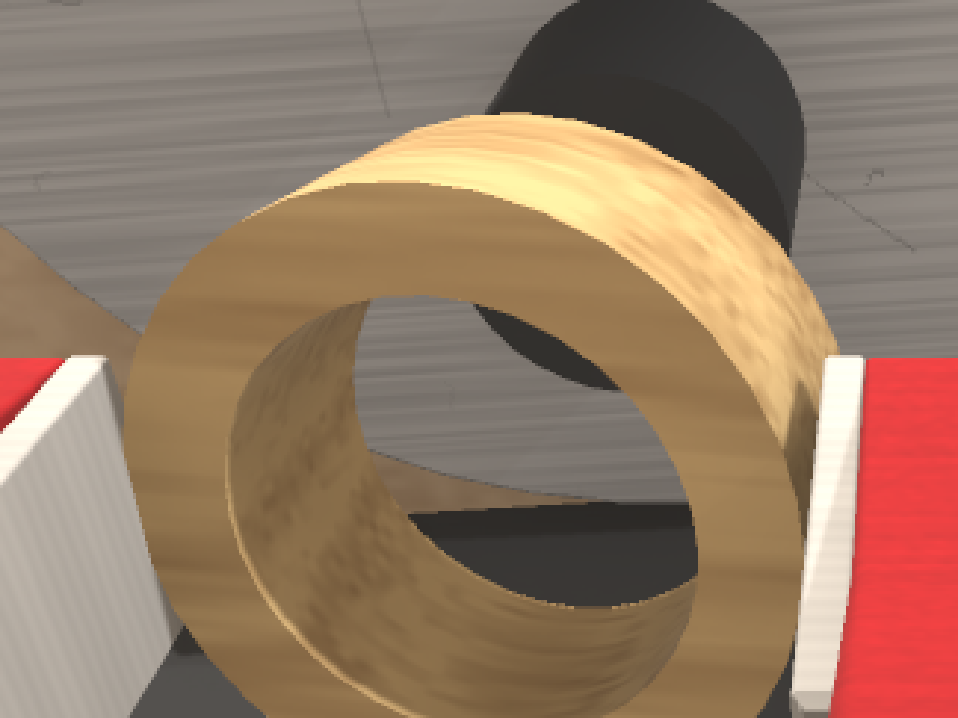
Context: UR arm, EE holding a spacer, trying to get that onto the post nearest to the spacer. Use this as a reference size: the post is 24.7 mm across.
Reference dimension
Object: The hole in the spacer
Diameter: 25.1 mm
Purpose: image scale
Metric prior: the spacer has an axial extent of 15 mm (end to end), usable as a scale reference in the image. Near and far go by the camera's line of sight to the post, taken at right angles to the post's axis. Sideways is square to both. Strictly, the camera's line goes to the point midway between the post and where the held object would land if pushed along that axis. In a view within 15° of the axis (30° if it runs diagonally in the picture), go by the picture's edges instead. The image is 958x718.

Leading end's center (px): (556, 421)
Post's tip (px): (618, 242)
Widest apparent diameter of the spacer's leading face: 625 px
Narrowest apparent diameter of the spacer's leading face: 526 px
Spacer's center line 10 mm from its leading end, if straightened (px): (522, 515)
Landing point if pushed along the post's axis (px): (621, 242)
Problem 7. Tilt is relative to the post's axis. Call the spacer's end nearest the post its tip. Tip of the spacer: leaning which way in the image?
Right
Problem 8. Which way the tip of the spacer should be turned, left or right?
It should be turned to the left.
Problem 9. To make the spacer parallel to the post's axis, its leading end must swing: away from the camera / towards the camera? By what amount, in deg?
Towards, 3.5 degrees
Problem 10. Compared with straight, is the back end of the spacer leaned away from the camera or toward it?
Toward the camera
